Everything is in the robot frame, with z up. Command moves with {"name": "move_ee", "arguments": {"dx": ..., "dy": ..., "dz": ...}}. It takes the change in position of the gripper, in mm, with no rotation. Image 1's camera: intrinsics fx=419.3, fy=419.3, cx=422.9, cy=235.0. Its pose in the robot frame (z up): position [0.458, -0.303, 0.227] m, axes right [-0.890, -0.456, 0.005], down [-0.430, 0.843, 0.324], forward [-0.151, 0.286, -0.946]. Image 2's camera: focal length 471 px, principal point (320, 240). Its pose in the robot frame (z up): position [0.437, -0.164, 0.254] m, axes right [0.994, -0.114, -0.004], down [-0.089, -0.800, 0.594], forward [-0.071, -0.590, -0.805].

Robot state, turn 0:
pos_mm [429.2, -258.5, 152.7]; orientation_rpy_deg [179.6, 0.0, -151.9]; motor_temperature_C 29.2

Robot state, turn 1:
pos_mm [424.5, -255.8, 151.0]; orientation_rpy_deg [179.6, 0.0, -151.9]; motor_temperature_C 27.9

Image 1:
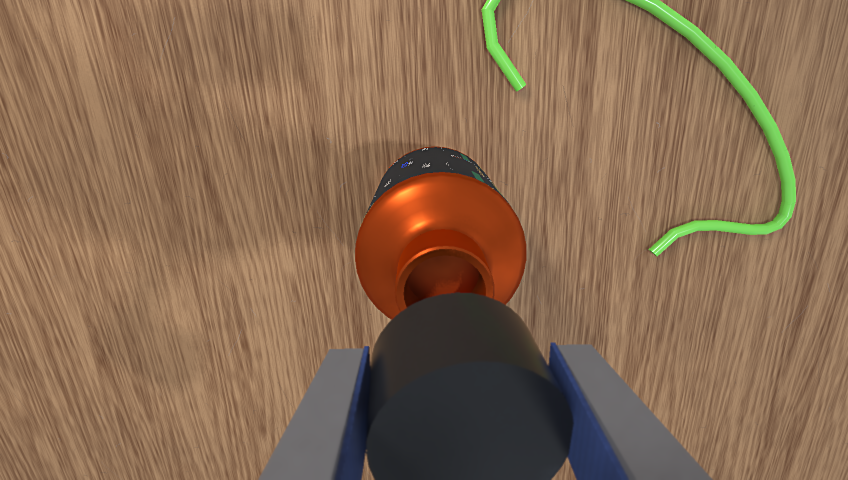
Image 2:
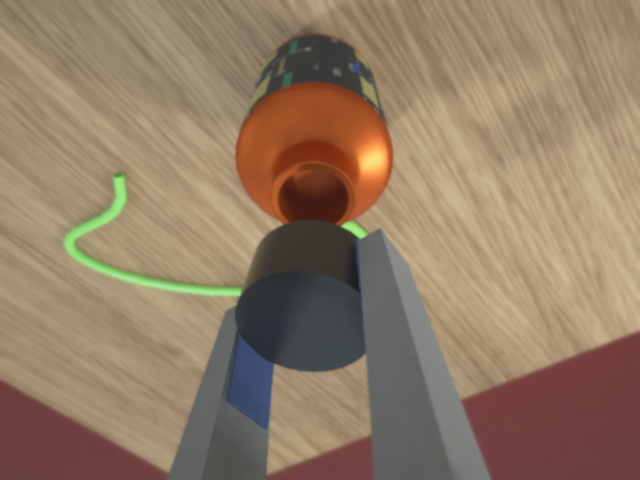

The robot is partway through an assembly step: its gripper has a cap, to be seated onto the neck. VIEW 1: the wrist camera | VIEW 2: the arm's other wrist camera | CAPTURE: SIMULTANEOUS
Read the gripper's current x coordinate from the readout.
424.5
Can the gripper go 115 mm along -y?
{"name": "move_ee", "arguments": {"dx": 0.0, "dy": -115.0, "dz": 0.0}}
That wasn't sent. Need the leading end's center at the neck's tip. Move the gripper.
{"name": "move_ee", "arguments": {"dx": -0.8, "dy": 1.3, "dz": -38.1}}
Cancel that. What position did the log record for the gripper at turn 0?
[429.2, -258.5, 152.7]
